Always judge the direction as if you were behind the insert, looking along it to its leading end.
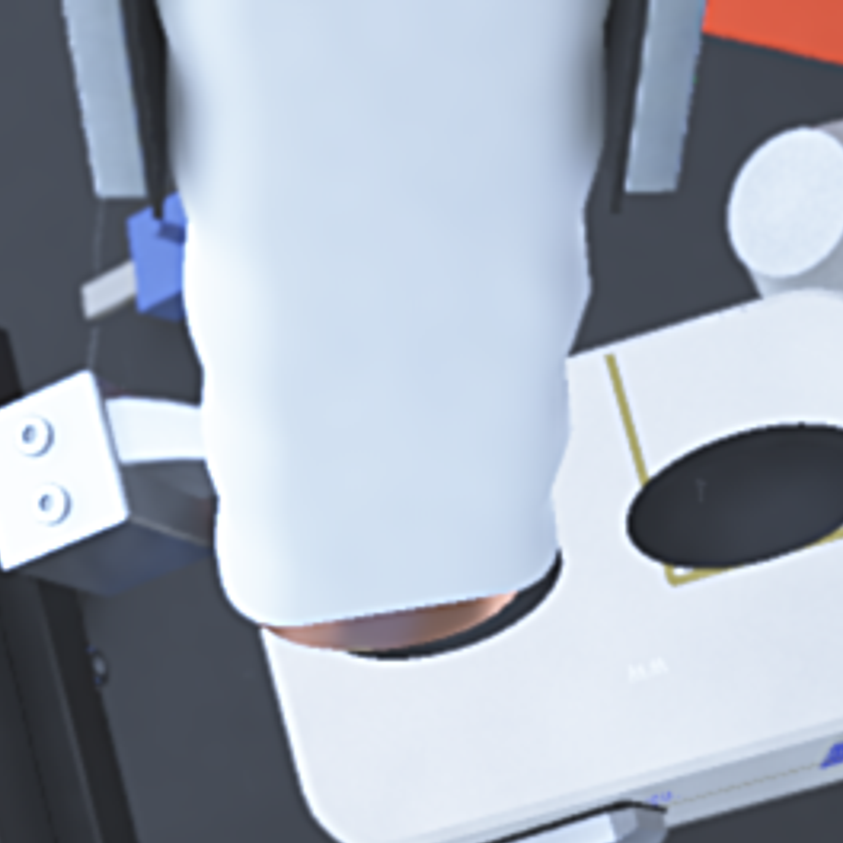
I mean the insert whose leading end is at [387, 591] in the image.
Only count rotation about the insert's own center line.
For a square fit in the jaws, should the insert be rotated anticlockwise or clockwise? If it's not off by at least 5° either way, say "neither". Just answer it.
clockwise
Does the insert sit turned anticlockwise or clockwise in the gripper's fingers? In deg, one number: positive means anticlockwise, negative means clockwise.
+10
